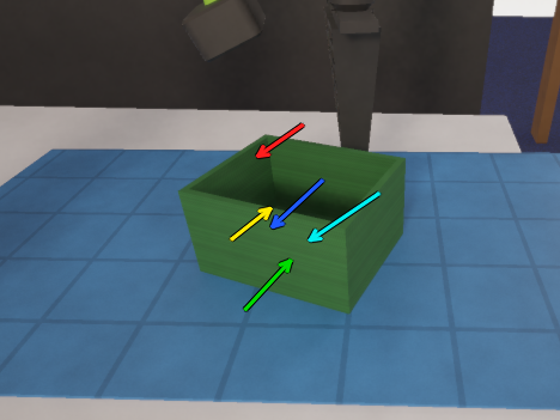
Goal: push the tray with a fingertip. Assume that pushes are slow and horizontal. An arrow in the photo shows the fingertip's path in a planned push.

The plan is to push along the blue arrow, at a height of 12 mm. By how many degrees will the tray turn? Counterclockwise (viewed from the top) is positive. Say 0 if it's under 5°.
35
